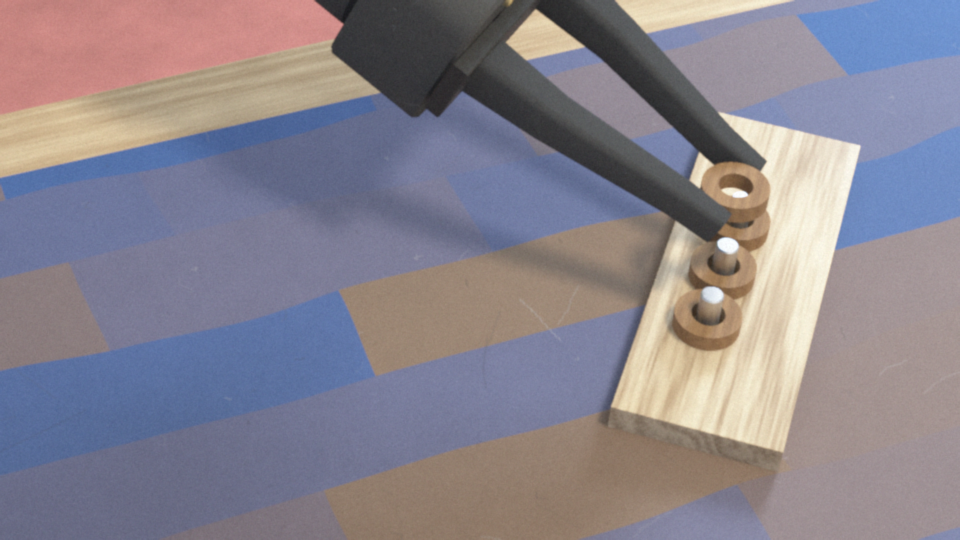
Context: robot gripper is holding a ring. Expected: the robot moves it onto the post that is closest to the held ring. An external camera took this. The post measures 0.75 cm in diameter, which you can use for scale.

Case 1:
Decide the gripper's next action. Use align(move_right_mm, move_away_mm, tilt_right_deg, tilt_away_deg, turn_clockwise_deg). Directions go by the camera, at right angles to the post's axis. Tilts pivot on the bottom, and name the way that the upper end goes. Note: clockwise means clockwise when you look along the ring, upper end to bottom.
align(1.3, 0.1, 0, 0, 0)

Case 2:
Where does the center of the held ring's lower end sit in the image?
(733,199)

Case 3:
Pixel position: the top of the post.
(727,244)

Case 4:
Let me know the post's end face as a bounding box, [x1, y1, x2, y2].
[717, 238, 737, 251]

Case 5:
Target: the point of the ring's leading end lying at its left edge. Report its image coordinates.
(699,192)

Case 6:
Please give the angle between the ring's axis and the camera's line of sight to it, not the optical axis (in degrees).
49 degrees

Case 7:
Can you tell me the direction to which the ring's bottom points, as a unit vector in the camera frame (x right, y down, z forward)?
[-0.06, 0.71, 0.70]

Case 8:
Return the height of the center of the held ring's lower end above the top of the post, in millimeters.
19.9 mm

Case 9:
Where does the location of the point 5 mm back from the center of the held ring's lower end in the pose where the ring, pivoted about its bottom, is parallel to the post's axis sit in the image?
(735,188)

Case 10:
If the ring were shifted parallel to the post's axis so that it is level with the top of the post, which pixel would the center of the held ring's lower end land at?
(723,244)

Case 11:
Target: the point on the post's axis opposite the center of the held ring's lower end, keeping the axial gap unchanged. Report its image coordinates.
(737,200)
